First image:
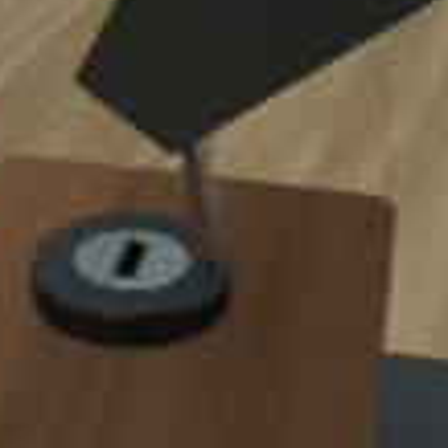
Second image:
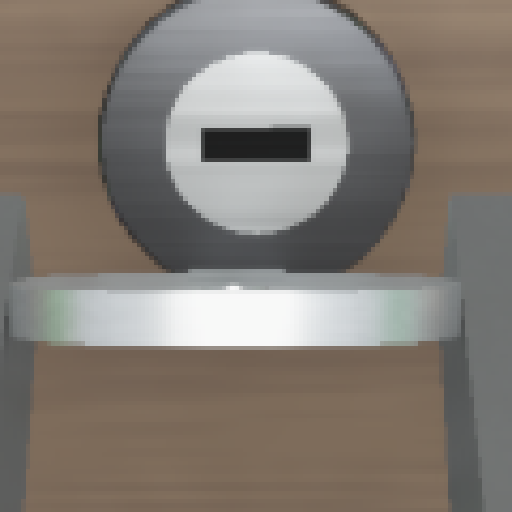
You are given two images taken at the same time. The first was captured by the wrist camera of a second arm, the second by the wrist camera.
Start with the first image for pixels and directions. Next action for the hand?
Swing the grasped key's tail end 10° right, pivoting on its tip. Shift the grasped key 10 mm left and 3 mm away from the camera. Then push it straight in.
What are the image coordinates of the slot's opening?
[131, 259]
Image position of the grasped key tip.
[214, 266]
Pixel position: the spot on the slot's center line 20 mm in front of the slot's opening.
[133, 106]
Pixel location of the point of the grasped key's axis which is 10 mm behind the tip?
[203, 190]
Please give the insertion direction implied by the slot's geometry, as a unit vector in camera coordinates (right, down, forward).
[0.00, 0.87, 0.50]
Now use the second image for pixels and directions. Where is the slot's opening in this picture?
[256, 144]
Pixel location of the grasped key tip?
[241, 280]
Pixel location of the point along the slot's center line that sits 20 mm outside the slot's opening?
[254, 190]
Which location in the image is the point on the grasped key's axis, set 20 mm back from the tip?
[238, 293]
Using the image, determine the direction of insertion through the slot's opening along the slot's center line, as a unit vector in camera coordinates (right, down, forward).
[0.00, -0.20, 0.98]
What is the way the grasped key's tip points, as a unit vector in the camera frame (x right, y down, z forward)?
[0.00, -0.03, 1.00]
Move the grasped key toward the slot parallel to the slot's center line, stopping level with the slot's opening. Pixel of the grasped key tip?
[241, 277]
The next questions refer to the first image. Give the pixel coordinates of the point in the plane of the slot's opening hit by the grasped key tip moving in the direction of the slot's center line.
[214, 275]
